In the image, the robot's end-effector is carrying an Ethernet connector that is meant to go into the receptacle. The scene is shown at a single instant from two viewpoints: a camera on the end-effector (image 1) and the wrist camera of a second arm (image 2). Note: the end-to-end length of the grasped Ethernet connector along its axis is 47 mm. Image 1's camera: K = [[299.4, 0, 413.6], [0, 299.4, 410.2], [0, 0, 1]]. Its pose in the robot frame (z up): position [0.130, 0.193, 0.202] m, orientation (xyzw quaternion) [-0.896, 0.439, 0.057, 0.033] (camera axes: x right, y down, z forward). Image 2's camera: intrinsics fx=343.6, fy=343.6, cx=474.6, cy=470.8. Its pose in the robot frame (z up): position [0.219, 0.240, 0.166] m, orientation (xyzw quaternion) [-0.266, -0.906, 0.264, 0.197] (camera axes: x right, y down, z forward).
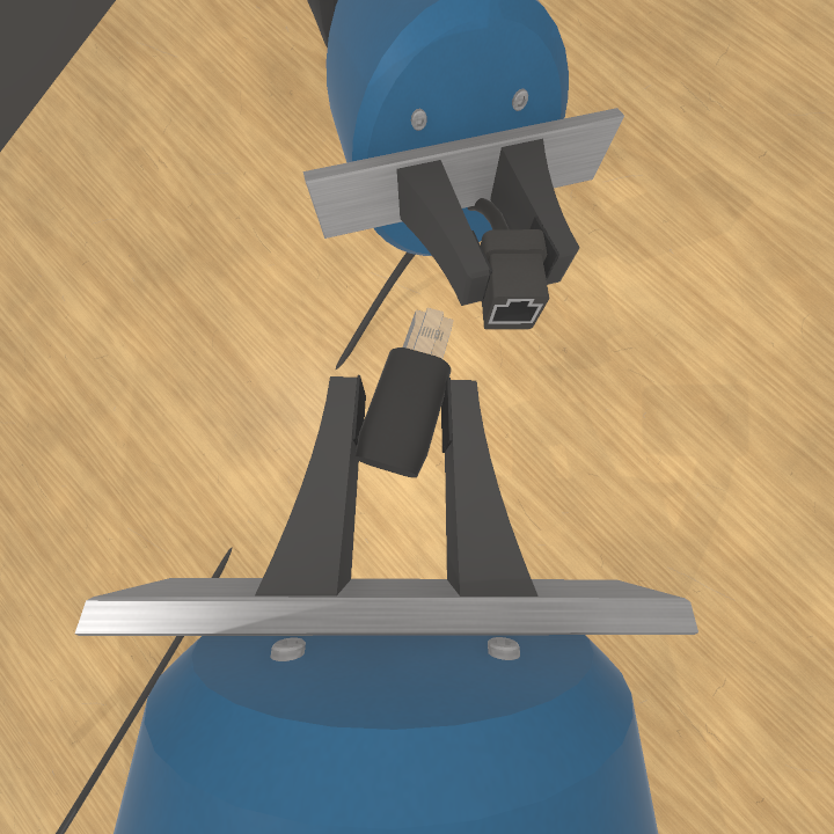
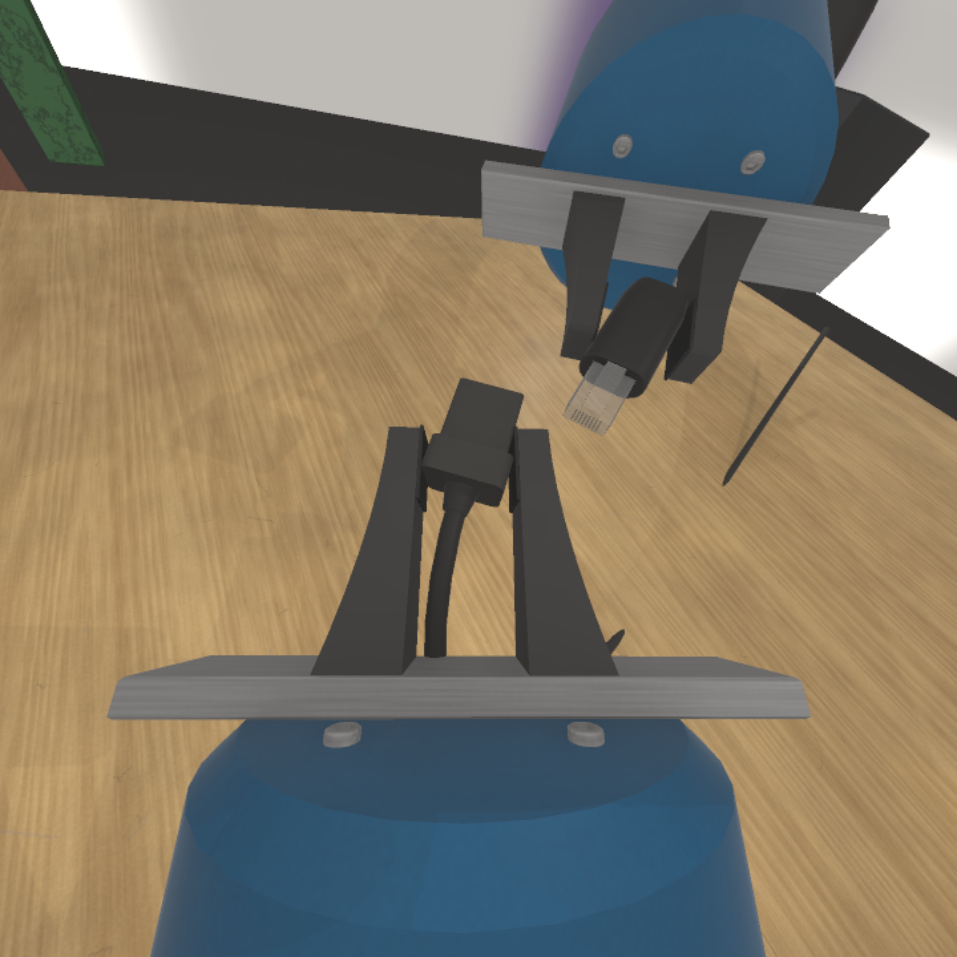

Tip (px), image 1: [433, 321]
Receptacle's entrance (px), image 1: [514, 314]
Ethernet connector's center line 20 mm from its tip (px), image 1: [415, 377]
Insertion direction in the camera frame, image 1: [0.01, -0.94, 0.35]
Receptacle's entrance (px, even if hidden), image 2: [489, 402]
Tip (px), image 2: [585, 420]
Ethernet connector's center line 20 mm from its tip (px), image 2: [618, 364]
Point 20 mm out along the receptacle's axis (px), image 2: [509, 341]
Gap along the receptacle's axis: 0.2 cm
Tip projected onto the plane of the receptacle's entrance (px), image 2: [583, 427]
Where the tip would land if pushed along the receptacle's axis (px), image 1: [433, 315]

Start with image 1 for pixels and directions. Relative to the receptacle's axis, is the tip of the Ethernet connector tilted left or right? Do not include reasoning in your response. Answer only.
Right

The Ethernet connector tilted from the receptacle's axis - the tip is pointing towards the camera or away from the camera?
Away

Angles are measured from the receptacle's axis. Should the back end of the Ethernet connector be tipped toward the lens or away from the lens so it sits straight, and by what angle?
Away from the lens, 4°

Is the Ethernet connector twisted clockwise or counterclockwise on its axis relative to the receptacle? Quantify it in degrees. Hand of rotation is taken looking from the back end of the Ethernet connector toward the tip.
4° clockwise

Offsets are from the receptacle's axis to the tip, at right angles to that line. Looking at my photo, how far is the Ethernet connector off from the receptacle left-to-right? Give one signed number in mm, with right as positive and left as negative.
-24 mm

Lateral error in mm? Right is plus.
-24 mm

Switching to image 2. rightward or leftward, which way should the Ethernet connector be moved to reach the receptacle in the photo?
leftward

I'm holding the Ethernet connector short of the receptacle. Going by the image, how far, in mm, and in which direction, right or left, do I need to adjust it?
25 mm, left
